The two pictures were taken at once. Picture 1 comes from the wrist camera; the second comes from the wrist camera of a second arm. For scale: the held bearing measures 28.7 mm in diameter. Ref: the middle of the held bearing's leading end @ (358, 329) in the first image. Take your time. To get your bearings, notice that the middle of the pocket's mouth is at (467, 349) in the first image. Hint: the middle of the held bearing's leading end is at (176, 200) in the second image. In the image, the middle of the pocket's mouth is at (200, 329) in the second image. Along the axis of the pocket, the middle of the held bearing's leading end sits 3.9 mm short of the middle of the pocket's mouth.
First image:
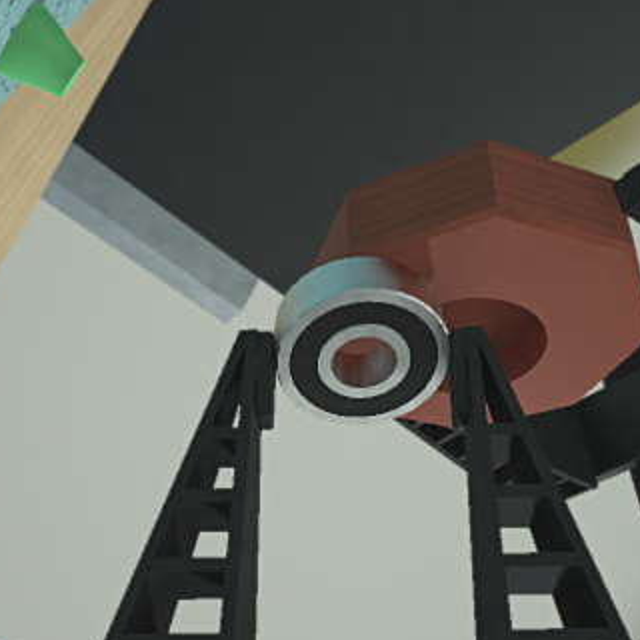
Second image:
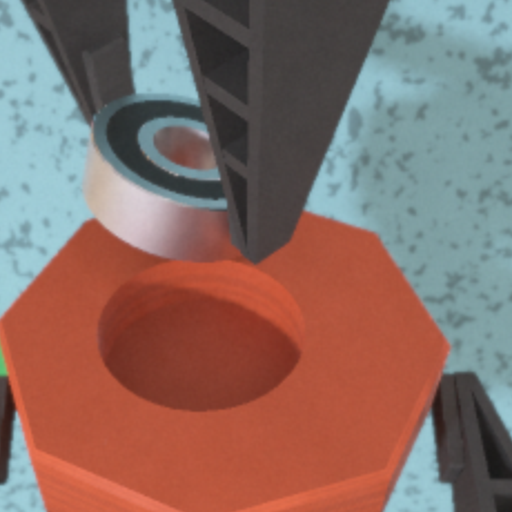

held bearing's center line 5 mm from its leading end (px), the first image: (361, 347)

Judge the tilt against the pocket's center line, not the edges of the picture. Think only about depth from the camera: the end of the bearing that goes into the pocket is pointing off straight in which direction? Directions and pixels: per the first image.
Away from the camera

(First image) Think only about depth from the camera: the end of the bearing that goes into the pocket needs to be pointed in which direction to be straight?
Toward the camera
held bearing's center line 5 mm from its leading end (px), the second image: (183, 171)

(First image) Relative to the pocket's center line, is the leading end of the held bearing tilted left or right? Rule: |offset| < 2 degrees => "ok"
left

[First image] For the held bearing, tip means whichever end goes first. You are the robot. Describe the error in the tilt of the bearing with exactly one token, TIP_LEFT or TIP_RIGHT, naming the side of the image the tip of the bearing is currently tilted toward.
TIP_LEFT
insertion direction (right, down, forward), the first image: [-0.01, -0.85, 0.52]

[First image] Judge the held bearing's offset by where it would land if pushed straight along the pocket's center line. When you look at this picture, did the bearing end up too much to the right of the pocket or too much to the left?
left
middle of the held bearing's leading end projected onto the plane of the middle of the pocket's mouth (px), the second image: (177, 220)
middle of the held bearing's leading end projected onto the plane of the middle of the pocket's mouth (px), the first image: (358, 311)

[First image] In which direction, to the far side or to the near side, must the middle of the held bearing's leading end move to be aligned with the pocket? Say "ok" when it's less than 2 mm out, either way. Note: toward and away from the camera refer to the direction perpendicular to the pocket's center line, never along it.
far side
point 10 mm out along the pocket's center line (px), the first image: (472, 394)
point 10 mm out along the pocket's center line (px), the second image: (200, 275)

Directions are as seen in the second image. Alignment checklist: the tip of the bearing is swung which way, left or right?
left

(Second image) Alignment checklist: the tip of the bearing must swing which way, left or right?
right

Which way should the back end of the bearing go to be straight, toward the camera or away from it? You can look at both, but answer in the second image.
Toward the camera, by 4°.

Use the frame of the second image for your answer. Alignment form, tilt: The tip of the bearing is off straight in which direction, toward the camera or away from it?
The tip is off straight by 4° toward the camera.
